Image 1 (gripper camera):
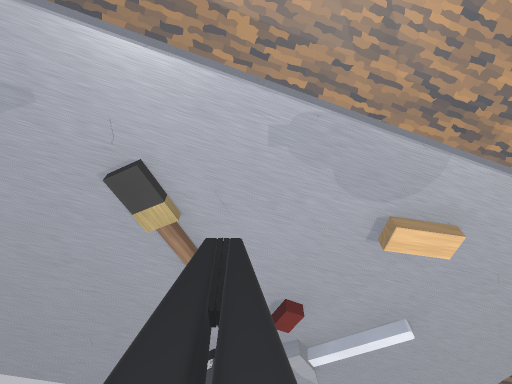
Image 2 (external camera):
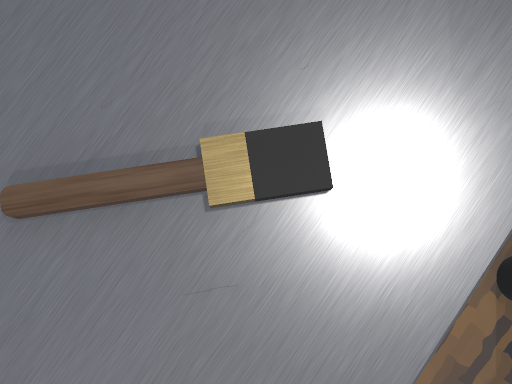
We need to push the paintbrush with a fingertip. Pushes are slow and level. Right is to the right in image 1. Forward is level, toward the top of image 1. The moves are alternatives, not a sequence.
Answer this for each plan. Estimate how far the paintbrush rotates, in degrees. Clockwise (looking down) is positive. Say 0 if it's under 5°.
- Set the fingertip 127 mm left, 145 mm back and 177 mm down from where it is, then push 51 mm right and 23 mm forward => 23
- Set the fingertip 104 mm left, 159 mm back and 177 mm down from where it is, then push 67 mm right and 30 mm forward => -40
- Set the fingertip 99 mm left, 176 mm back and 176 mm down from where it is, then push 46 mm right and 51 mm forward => -35
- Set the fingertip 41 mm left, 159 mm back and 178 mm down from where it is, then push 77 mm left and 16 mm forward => 34
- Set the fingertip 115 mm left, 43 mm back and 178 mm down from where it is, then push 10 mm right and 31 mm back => 0
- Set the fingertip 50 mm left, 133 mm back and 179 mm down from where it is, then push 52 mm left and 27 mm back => 27
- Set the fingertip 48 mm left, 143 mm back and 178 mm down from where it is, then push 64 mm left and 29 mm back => 37
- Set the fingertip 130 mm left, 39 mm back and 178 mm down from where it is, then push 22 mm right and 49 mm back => 0
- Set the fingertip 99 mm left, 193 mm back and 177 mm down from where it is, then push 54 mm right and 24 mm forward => -25
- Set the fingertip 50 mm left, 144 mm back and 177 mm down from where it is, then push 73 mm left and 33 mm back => 43
